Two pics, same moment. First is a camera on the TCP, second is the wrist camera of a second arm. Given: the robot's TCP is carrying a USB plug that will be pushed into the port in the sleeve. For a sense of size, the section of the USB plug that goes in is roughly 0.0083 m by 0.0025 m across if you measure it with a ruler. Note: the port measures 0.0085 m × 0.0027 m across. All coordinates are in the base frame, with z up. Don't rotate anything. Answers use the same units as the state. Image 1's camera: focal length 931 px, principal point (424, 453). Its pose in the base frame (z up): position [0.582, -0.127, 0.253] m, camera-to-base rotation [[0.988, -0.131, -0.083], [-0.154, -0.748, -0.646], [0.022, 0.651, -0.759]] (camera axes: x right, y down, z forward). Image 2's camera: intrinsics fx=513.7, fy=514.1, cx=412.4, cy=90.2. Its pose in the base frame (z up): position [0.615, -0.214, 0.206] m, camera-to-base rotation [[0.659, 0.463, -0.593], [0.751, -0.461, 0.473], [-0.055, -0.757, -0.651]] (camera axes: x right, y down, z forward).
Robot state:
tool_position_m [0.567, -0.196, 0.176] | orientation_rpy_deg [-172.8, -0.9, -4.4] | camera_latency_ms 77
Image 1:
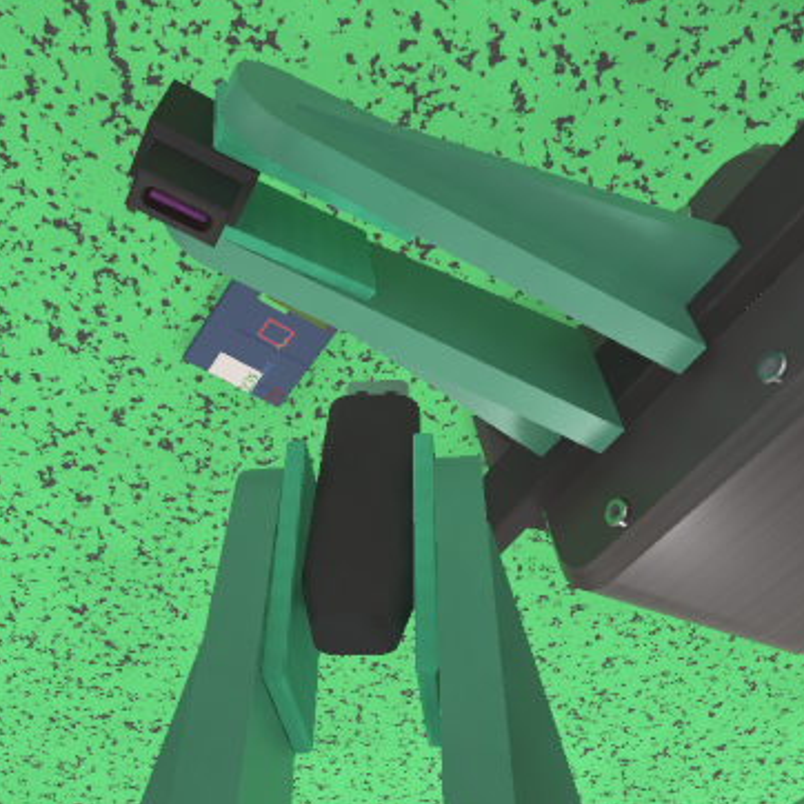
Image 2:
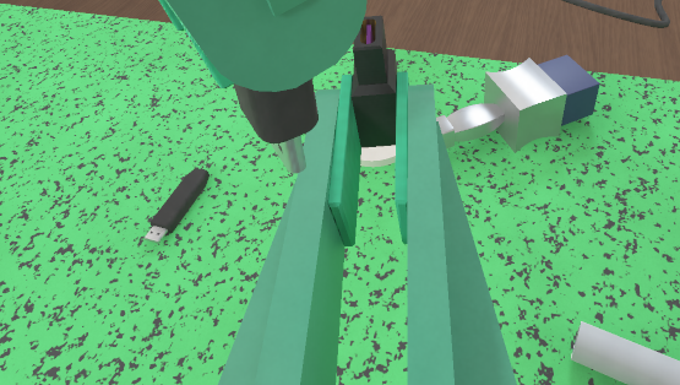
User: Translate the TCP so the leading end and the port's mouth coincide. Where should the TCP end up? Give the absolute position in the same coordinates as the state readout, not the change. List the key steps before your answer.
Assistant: Now at [0.567, -0.196, 0.176]
Move by [-0.018, 0.027, -0.002]
x: 0.567 - 0.018 = 0.549
y: -0.196 + 0.027 = -0.169
z: 0.176 - 0.002 = 0.174
So: [0.549, -0.169, 0.174]
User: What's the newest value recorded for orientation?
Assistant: [-172.8, -0.9, -4.4]
